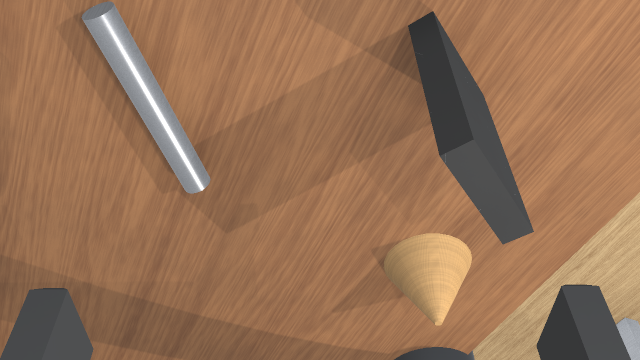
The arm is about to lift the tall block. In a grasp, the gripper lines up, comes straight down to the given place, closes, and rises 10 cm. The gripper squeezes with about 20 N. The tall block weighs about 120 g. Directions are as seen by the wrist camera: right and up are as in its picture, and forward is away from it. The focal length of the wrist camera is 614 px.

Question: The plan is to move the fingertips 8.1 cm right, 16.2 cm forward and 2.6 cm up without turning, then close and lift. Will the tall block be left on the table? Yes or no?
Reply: No

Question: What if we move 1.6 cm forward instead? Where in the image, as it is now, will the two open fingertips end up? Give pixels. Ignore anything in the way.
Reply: (111, 298) and (519, 295)

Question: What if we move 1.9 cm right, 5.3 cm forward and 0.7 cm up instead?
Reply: (219, 250) and (543, 248)

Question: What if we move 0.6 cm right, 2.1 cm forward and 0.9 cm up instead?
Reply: (142, 257) and (538, 254)

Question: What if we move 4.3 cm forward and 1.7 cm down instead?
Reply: (144, 341) and (487, 338)

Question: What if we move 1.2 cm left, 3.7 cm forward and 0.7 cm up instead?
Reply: (91, 257) and (446, 254)
